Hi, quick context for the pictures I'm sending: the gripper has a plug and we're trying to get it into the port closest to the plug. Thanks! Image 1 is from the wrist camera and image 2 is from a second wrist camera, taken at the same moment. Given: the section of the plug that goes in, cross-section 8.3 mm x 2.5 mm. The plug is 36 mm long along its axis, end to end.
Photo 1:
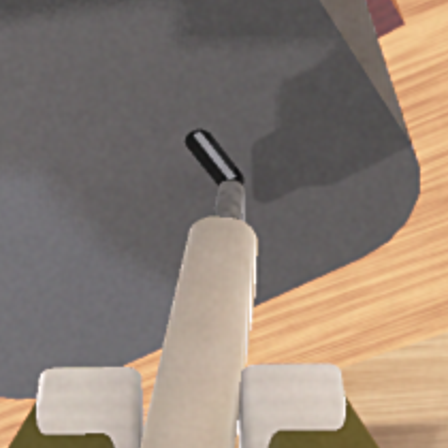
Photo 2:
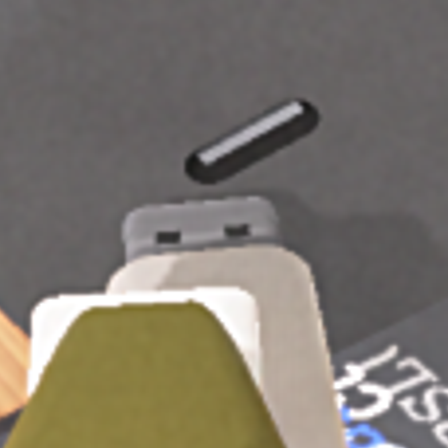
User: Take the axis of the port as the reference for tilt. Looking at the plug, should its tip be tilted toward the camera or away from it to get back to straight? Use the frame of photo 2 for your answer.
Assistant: toward
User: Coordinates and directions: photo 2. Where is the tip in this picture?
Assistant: (199,218)
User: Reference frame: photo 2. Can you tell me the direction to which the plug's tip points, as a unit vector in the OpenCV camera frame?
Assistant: [-0.06, -0.45, 0.89]
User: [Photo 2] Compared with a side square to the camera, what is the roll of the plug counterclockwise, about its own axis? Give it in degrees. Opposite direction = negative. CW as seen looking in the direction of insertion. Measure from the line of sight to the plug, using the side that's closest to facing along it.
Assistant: -2
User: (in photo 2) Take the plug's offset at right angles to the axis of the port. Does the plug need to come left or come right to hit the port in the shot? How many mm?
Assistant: Right, 3.1 mm
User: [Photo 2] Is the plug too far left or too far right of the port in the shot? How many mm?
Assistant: Left, 3.1 mm
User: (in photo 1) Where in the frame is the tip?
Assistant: (231,213)
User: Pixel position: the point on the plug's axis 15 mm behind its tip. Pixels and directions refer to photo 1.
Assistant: (212,321)
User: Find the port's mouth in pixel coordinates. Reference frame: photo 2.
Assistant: (251,142)
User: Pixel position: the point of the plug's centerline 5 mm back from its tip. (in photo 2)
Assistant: (206,272)
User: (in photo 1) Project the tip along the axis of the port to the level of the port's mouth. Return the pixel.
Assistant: (229,185)
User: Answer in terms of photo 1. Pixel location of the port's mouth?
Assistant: (215,161)
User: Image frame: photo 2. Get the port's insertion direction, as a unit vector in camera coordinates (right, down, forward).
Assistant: [-0.02, -0.58, 0.81]
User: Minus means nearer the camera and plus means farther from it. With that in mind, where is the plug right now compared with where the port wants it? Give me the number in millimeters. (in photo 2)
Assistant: +1.5 mm
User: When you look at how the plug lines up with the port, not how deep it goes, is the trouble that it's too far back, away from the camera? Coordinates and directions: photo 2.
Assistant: Yes
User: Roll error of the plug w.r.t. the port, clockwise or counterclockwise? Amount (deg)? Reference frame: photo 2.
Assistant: 32° clockwise
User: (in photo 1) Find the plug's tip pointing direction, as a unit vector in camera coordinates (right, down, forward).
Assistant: [0.14, -0.53, 0.83]
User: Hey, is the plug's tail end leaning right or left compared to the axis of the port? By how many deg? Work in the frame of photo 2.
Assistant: 3° right
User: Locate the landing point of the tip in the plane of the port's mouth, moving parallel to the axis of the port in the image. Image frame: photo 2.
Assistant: (197,165)
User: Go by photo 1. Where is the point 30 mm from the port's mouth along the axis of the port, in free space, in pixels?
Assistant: (227,407)
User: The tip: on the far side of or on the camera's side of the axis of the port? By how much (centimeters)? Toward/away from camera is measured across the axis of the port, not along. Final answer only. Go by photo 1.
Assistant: 0.32 cm to the far side
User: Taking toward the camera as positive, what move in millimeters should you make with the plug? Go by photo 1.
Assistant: 3.2 mm
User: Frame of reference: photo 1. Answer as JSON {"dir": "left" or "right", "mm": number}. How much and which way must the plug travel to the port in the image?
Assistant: {"dir": "left", "mm": 1.3}
